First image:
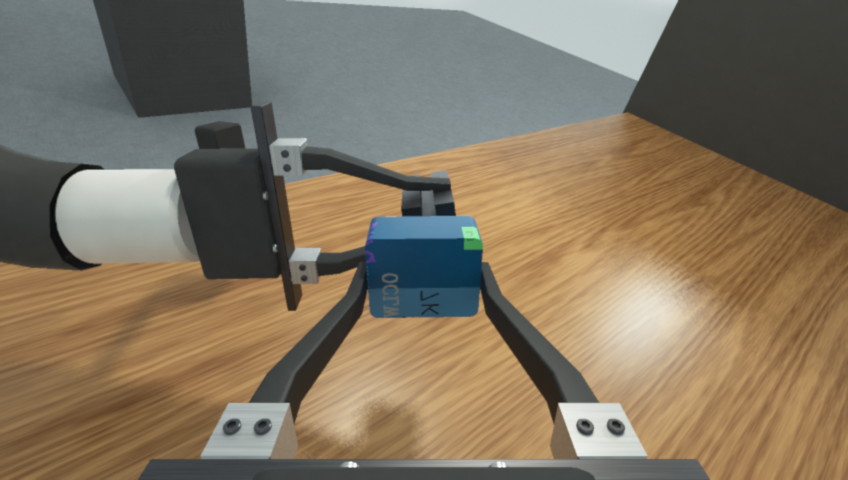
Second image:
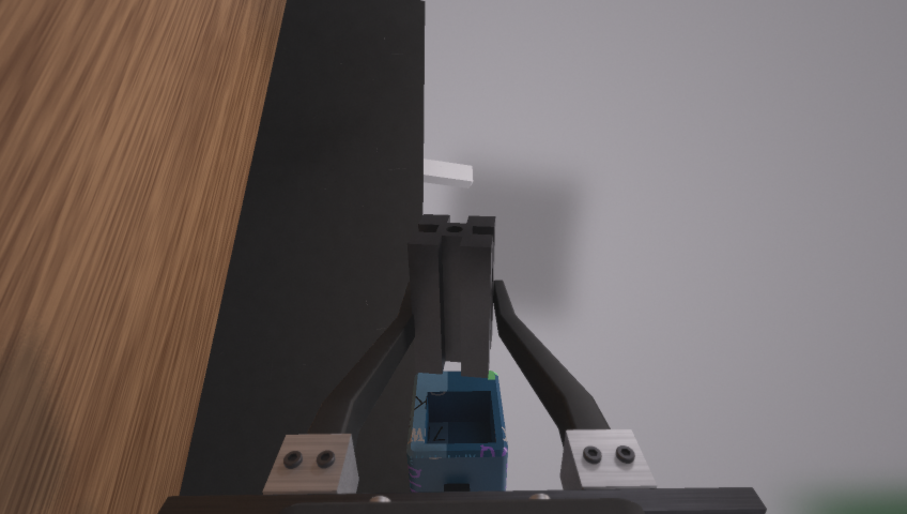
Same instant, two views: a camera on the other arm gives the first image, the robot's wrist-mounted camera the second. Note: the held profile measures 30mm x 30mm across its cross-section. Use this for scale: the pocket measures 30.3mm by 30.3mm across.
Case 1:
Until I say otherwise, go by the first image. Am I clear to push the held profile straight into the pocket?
Not yet. Roll the held profile 8° counterclockwise, as seen from its rear end. Move the held profile 11 mm left and 1 mm to the near side. Then slide it straight in.

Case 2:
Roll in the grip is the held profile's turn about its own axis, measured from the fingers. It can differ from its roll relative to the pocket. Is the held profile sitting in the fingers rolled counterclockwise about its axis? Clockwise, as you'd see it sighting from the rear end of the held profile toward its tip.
no
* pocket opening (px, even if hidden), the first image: (412, 250)
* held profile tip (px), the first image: (431, 229)
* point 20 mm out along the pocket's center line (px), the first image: (412, 233)
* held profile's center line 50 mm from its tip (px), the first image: (428, 198)
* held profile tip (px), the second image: (456, 352)
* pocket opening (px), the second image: (459, 415)
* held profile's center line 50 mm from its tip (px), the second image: (454, 249)
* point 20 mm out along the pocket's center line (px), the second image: (458, 381)
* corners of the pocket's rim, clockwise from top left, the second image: (427, 391), (490, 390), (496, 442), (423, 444)
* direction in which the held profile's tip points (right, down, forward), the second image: [0.02, 0.90, 0.44]
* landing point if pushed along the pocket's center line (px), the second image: (457, 398)
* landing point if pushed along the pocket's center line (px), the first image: (433, 252)
